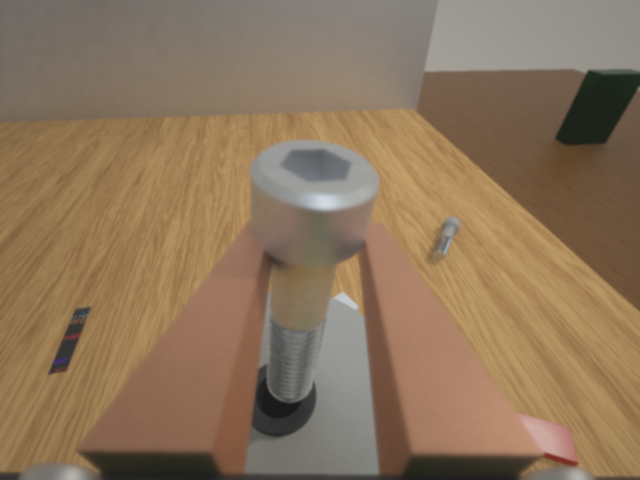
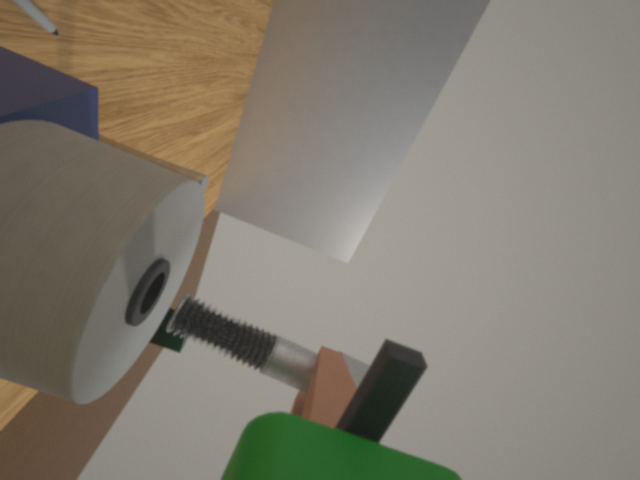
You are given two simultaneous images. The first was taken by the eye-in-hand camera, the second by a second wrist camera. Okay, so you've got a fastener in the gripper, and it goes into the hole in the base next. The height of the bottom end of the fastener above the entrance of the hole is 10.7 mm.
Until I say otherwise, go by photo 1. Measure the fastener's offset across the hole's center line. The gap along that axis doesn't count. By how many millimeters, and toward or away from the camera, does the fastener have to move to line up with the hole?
1.1 mm away from the camera.
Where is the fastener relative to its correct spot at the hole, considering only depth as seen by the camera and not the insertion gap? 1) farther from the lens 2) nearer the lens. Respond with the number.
2
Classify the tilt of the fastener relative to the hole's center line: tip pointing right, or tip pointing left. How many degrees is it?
6° left
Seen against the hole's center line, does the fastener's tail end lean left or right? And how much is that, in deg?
6° right
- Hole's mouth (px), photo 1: x=279, y=393
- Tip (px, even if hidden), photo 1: x=289, y=379
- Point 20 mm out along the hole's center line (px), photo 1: x=276, y=364
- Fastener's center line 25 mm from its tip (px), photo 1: x=295, y=337
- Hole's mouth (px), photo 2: x=153, y=293
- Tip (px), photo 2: x=177, y=311
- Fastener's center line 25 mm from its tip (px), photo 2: x=236, y=338
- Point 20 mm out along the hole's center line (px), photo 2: x=203, y=311
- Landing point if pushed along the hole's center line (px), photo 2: x=150, y=302
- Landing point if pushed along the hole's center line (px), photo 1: x=290, y=394
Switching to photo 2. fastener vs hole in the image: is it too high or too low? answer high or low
low
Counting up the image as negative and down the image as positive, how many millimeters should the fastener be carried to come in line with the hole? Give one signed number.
-3.4 mm
